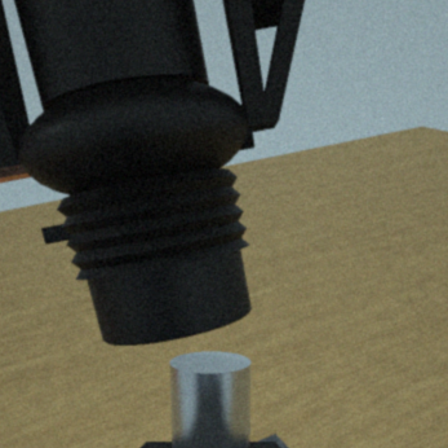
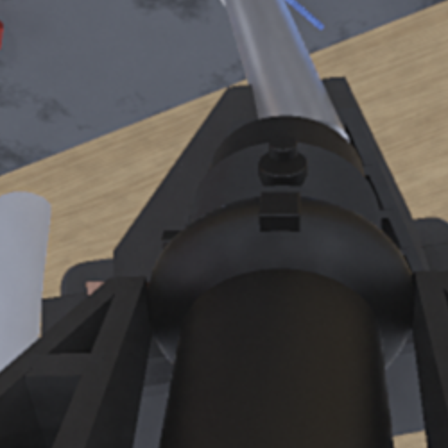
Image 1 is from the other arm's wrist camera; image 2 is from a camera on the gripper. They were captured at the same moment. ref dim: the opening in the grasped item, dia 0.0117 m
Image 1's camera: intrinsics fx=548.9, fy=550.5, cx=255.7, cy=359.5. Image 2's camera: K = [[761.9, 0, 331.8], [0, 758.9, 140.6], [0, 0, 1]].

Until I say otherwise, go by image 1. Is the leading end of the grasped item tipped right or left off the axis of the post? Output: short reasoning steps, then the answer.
Leading end at (178, 324)
30 mm back along its center line: (122, 75)
If it were straight, that would be at (172, 70)
The difference has a component of 50.5 px left
At about 8.72 px/mm, that's 50.5 / 8.72 = 5.8 mm
Its back end leans asin(5.8 / 30) = 11° that way, so its leading end points right
Answer: Right
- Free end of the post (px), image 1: (210, 361)
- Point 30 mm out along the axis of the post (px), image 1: (208, 119)
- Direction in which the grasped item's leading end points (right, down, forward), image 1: [0.18, 0.95, 0.27]
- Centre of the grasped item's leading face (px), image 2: (286, 180)
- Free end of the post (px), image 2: (310, 154)
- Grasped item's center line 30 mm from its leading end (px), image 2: (280, 365)
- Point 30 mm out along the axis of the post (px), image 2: (370, 315)
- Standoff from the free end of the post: 5.1 mm
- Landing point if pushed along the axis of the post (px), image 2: (279, 158)
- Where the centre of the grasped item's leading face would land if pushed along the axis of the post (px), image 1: (179, 361)
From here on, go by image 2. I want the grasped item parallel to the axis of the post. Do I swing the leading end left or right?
Left
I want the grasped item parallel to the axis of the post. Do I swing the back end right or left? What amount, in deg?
Right, 11°
